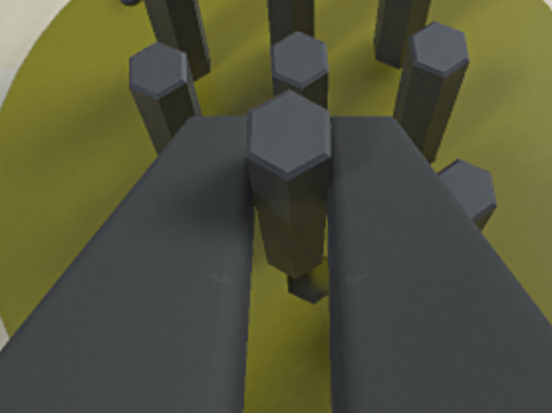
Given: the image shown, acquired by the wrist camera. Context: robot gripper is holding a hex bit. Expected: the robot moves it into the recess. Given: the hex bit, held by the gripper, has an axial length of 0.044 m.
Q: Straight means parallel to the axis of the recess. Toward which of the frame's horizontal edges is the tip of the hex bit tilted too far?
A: Toward the top edge

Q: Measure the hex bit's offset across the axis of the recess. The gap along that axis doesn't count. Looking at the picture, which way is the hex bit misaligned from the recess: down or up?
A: Down

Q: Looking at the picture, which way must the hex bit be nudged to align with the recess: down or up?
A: Up

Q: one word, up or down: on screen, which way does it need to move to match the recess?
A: up

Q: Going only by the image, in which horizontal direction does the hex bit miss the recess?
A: Leftward

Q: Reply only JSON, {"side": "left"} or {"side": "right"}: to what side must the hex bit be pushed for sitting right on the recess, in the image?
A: {"side": "right"}

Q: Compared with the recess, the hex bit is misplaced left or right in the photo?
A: Left

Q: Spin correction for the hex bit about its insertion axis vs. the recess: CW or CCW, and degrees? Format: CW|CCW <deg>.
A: CCW 4.8
